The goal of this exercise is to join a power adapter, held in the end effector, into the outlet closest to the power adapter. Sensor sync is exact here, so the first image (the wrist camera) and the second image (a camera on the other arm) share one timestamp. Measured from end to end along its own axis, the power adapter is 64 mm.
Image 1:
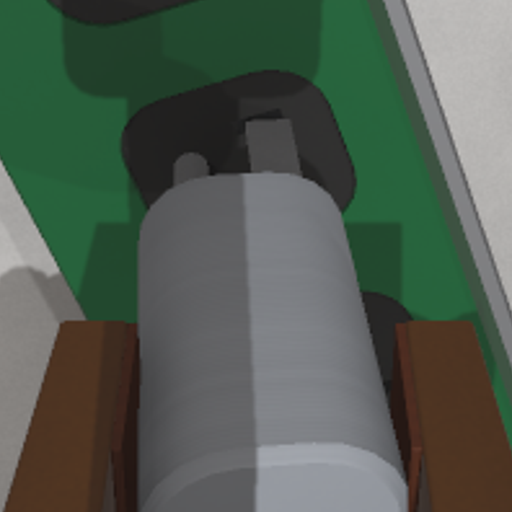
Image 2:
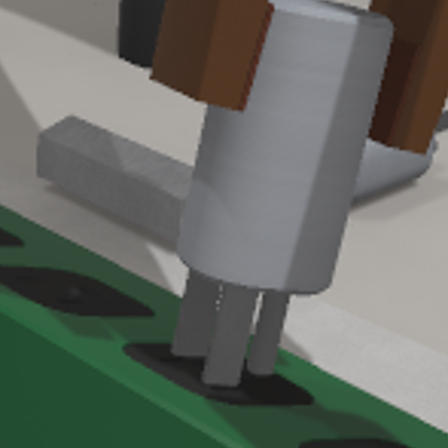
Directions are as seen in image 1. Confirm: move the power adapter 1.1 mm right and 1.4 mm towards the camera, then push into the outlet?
No. That move goes the wrong way. Tilt the power adapter's tail end 5° left, pivoting on its tip. Turn it 19° counterclockwise, as seen from its tail end. Shift the power adapter 1.1 mm right and 1.4 mm away from the camera. Then slide it straight in.
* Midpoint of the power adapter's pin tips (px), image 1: [231, 162]
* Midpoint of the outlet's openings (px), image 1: [239, 166]
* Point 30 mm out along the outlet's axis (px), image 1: [234, 312]
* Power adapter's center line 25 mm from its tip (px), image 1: [245, 276]
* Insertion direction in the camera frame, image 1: [0.00, -0.44, 0.90]
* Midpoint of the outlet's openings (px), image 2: [219, 373]
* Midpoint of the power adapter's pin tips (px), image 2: [229, 371]
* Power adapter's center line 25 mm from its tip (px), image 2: [260, 233]
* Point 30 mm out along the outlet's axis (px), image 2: [268, 209]
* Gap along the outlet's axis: 1.1 mm
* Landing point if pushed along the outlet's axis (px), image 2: [227, 376]
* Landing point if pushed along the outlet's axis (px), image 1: [232, 158]
